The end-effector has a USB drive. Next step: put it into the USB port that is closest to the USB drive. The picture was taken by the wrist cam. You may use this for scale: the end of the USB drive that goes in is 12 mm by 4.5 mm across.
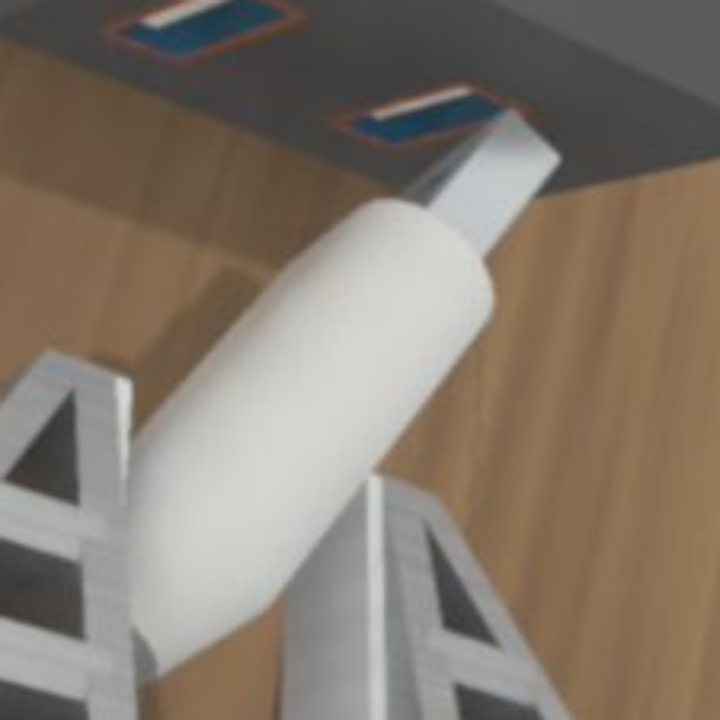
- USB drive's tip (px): (482,172)
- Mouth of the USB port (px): (427,117)
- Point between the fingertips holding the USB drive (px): (212,449)
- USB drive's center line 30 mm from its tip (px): (214,496)
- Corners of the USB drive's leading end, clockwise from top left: (407,185), (511,104), (564,157), (456,235)
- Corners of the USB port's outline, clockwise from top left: (337,122), (463,86), (521,111), (394,145)
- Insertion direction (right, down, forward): [0.15, -0.93, 0.32]
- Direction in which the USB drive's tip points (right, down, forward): [0.55, -0.55, 0.63]
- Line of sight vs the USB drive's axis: 48°
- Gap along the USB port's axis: 5 mm
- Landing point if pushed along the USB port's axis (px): (491,100)
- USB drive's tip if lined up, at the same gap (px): (418,186)
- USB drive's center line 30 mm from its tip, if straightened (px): (425,665)

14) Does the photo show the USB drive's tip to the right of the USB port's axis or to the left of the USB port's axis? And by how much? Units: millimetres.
Right, 4 mm

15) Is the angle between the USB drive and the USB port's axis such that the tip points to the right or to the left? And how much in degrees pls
Right, 24°

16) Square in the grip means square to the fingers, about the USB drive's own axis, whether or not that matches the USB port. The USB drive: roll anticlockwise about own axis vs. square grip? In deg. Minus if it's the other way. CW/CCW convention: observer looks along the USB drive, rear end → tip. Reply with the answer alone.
13

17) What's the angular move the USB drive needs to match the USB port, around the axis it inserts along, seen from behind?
15 degrees clockwise

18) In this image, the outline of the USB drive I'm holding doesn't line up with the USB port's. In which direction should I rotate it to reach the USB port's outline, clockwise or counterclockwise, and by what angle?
Clockwise, 15°.

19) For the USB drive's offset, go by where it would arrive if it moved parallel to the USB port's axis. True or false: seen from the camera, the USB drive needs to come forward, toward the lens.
False

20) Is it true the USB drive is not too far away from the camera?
Yes

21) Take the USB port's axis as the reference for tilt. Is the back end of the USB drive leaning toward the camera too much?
Yes
